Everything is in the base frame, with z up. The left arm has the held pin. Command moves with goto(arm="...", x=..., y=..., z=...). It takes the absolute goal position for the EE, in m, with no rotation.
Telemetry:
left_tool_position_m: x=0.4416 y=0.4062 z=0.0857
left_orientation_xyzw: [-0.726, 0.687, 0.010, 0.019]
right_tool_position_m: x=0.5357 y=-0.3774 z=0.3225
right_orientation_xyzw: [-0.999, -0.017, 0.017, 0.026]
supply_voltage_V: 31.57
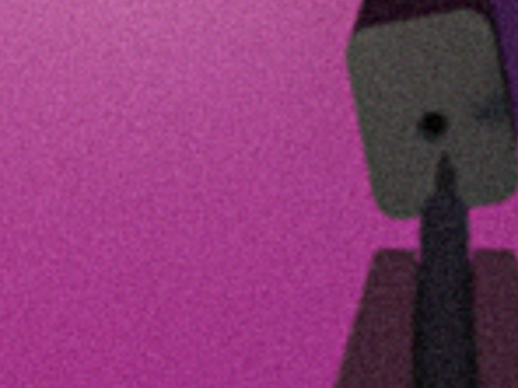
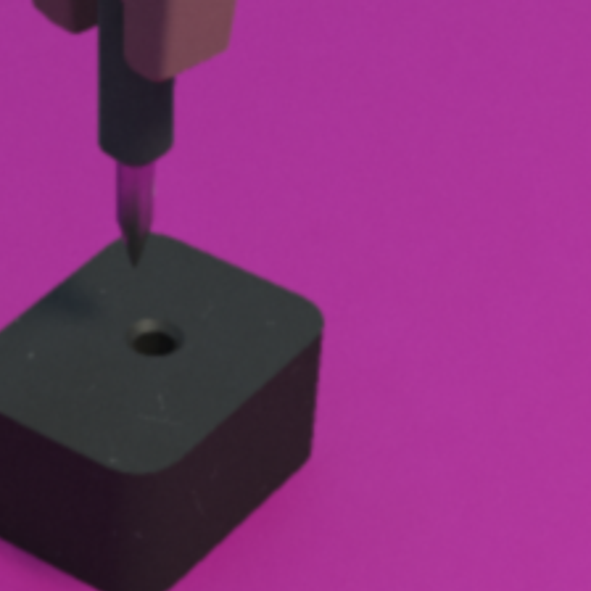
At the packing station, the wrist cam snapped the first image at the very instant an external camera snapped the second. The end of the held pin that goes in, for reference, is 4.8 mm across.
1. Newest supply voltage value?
31.57 V
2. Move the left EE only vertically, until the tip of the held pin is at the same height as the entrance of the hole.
goto(arm="left", x=0.4416, y=0.4062, z=0.0753)
